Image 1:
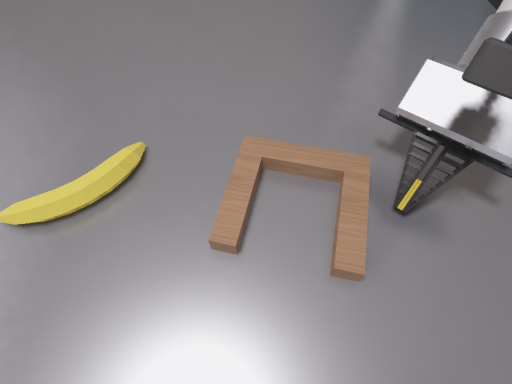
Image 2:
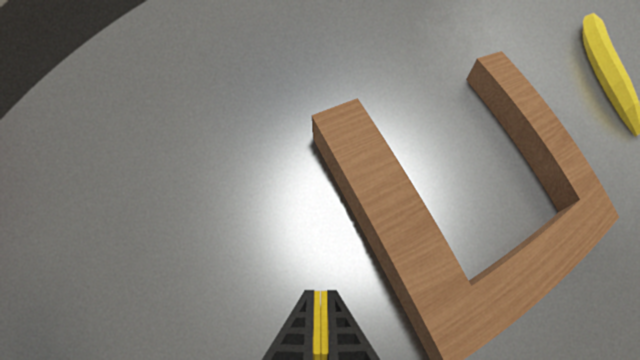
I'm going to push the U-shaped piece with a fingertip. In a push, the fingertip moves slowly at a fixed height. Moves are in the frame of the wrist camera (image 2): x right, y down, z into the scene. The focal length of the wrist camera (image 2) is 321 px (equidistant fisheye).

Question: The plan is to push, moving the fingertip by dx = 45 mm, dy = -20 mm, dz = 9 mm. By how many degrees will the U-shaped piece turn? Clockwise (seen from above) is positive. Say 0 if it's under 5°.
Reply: 0

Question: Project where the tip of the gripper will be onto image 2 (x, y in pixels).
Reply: (423, 241)

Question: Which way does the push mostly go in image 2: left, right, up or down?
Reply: right

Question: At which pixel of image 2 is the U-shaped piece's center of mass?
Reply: (499, 199)
